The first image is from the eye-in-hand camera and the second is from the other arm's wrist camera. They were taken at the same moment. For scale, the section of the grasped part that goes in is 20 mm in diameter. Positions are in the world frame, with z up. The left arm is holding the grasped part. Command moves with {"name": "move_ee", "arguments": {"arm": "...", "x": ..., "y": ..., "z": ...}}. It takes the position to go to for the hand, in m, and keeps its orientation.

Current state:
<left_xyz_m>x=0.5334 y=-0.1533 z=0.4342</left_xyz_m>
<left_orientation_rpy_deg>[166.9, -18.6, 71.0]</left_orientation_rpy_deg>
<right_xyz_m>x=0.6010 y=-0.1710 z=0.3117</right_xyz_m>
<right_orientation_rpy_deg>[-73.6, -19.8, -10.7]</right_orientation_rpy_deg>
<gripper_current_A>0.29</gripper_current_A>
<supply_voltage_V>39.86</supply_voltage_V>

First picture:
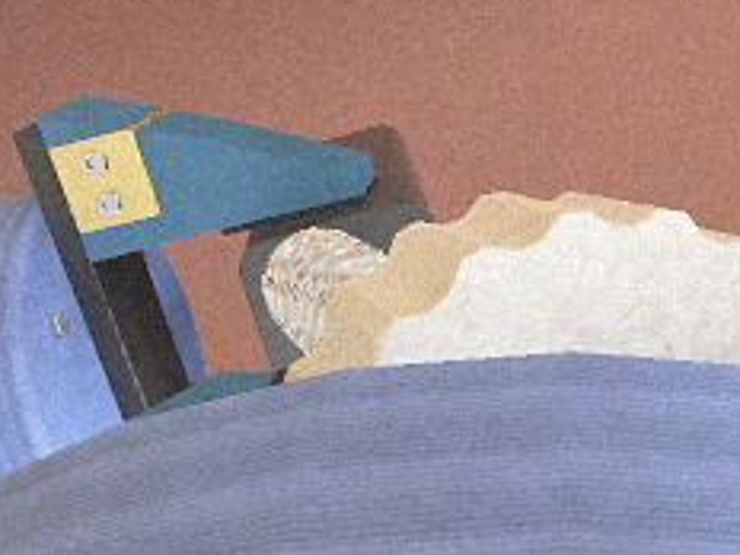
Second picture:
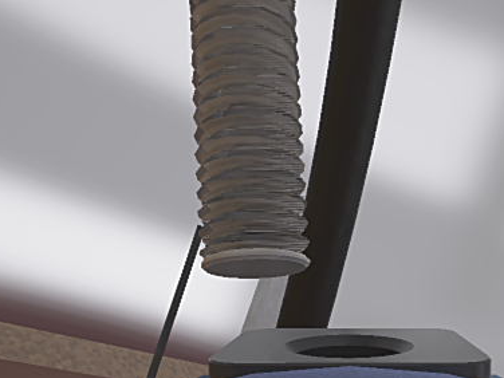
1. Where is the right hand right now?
x=0.6010 y=-0.1710 z=0.3117
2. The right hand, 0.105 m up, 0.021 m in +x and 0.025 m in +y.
{"name": "move_ee", "arguments": {"arm": "right", "x": 0.6220, "y": -0.1460, "z": 0.4167}}
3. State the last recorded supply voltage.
39.86 V
